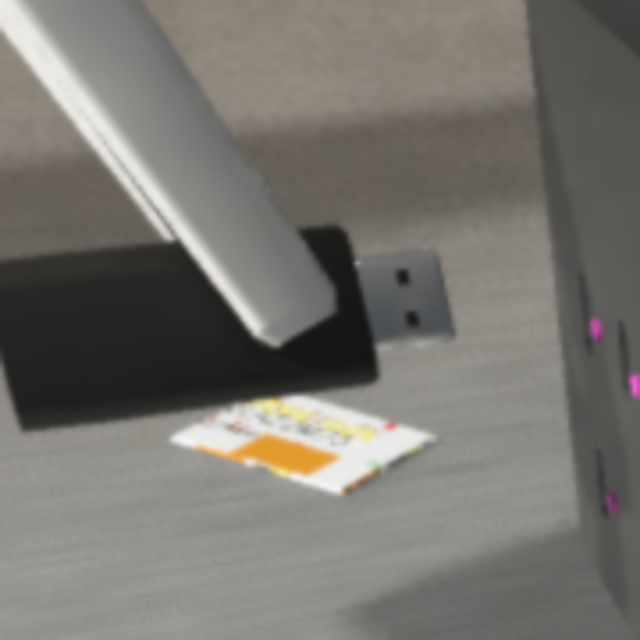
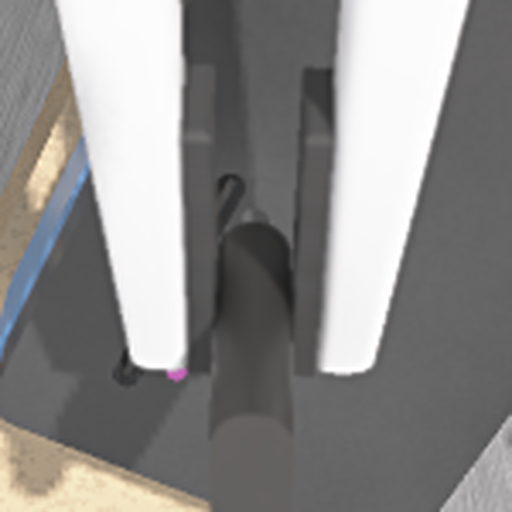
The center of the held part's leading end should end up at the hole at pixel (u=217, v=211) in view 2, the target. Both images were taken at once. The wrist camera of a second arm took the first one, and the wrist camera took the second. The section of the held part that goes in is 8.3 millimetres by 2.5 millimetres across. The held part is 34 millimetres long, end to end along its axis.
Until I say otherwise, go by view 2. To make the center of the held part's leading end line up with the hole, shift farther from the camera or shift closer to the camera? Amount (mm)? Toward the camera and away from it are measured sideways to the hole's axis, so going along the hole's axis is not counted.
3 mm farther

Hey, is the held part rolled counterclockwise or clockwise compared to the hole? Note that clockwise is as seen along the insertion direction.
Counterclockwise

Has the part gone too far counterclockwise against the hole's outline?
Yes
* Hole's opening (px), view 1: [585, 313]
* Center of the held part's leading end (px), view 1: [444, 294]
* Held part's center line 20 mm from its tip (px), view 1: [197, 324]
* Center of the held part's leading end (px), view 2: [253, 249]
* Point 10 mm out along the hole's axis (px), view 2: [214, 264]
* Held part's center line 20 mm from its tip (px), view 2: [252, 378]
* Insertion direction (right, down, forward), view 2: [-0.02, -0.60, 0.80]
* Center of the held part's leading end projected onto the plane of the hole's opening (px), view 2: [254, 182]
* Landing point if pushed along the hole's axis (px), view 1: [586, 276]
